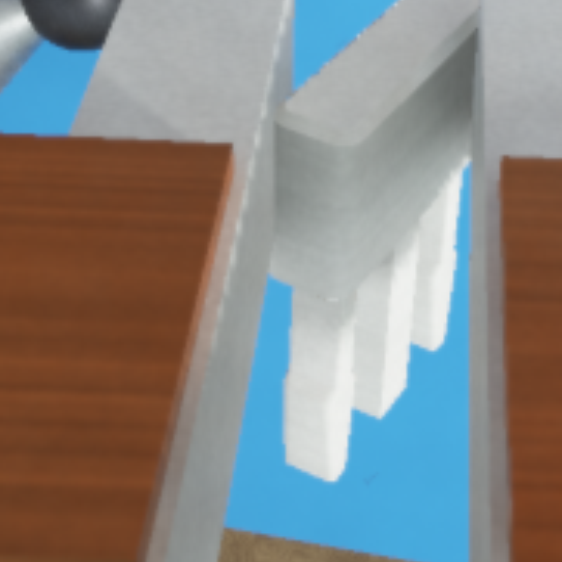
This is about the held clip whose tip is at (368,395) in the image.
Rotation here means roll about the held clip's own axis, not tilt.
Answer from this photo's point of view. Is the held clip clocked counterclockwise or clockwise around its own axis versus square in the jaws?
Clockwise
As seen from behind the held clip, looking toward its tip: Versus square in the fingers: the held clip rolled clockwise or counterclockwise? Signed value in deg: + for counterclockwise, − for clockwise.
-26
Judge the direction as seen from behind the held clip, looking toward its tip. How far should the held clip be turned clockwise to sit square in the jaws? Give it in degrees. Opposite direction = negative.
-26
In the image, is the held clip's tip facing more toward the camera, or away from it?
Away
